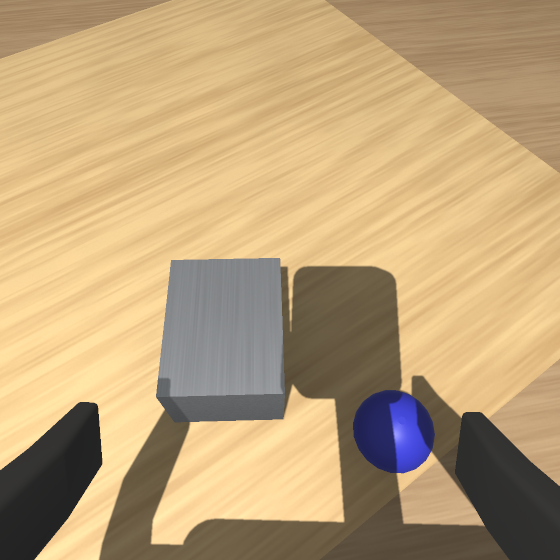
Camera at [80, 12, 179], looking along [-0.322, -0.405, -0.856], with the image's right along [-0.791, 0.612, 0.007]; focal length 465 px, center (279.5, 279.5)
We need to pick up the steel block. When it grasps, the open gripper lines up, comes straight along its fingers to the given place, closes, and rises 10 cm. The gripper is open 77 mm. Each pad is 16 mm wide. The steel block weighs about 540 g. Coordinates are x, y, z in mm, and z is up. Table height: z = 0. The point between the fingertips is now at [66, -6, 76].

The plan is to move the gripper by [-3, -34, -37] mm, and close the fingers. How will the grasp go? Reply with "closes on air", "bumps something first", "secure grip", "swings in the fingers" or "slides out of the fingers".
closes on air

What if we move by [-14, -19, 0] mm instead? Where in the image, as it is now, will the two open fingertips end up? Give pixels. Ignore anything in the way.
[117, 336] and [437, 344]

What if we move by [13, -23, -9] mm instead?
[21, 401] and [338, 409]

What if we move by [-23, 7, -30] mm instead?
[222, 428] and [497, 435]
